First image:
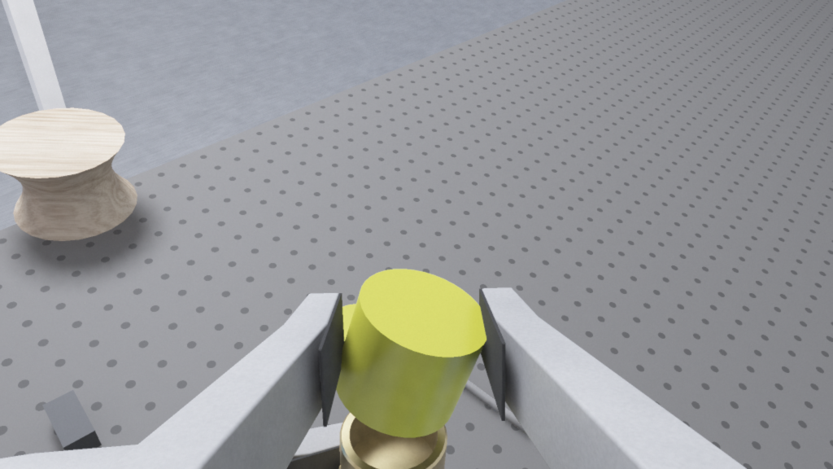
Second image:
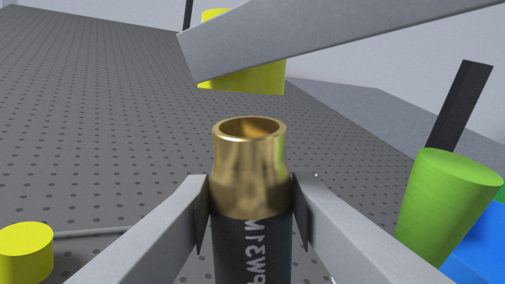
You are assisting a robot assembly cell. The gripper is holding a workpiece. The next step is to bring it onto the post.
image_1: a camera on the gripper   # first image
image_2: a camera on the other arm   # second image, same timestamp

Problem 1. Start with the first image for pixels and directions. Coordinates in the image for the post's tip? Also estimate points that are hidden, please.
(393, 432)
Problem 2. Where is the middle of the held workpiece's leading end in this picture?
(395, 387)
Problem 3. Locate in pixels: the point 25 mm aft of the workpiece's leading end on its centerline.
(424, 311)
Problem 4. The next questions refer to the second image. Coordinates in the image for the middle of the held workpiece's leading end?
(240, 91)
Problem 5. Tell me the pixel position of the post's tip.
(249, 126)
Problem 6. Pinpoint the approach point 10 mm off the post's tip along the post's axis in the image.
(248, 100)
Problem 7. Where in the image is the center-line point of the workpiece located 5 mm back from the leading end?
(241, 77)
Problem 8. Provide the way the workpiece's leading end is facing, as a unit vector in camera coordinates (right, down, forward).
[-0.08, 0.98, 0.15]
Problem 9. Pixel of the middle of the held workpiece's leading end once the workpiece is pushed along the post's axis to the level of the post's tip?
(241, 125)
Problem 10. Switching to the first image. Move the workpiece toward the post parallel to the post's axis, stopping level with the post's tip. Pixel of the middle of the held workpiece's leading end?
(393, 423)
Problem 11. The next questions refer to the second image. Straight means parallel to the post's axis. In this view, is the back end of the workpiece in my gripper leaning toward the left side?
No
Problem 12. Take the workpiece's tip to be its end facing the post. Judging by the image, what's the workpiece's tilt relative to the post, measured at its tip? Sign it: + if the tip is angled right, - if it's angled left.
-6°
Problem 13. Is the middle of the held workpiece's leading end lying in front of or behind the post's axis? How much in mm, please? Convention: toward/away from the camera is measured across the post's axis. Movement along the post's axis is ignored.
Behind, 1.5 mm
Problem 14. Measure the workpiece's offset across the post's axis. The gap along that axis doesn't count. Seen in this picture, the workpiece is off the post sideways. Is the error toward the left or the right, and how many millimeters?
Toward the left, 2.8 mm
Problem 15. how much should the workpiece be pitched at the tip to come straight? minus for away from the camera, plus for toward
-13°
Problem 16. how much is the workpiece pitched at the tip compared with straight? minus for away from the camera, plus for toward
+13°
